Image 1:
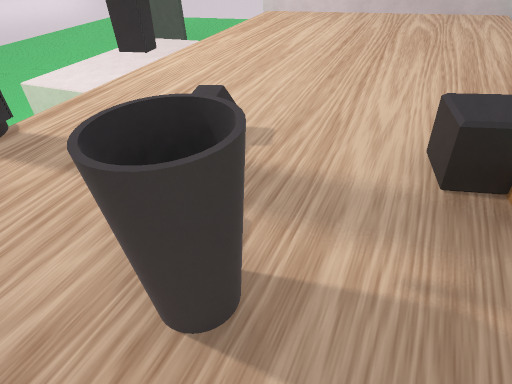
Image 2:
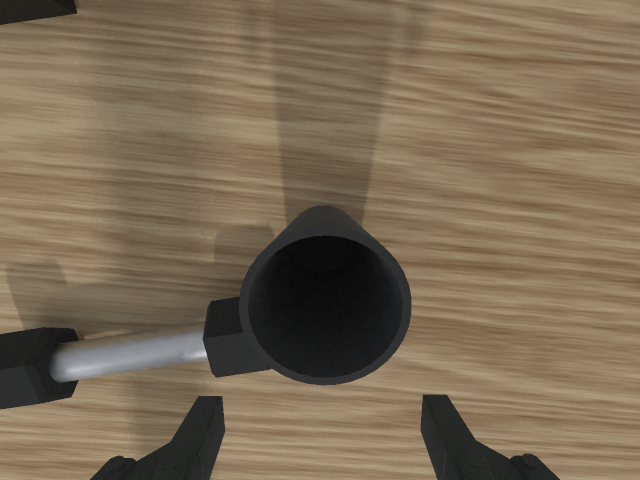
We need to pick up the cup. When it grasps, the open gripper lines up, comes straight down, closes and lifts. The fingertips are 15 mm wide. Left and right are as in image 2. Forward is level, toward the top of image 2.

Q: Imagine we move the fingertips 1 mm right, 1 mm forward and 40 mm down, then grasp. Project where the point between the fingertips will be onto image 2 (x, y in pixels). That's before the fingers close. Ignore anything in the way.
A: (324, 350)

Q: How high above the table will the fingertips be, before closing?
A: 78 mm

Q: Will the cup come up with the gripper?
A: No.

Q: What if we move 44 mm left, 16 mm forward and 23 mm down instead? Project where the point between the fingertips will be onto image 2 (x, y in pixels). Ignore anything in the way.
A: (213, 339)

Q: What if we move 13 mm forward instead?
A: (323, 382)
